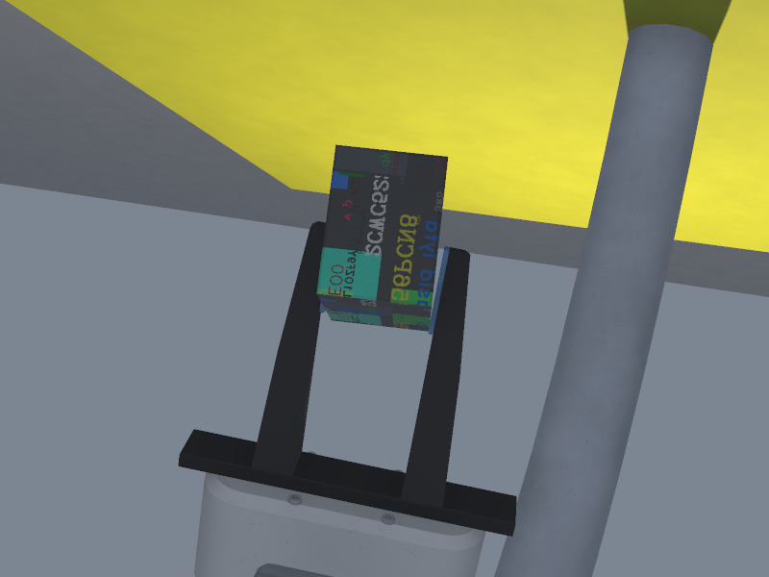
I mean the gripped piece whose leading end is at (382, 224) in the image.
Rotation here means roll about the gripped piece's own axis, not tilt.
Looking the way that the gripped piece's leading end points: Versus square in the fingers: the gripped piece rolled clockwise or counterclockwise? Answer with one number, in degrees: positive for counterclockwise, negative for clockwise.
-5.0
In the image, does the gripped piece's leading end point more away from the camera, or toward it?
toward
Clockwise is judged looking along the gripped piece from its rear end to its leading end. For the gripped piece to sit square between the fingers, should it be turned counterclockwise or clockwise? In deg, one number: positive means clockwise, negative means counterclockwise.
-5.0
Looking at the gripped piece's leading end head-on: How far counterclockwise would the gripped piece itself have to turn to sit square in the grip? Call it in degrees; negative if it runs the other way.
-5.0
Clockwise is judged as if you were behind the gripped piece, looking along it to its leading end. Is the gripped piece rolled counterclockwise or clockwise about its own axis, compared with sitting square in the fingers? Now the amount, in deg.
5.0 degrees clockwise
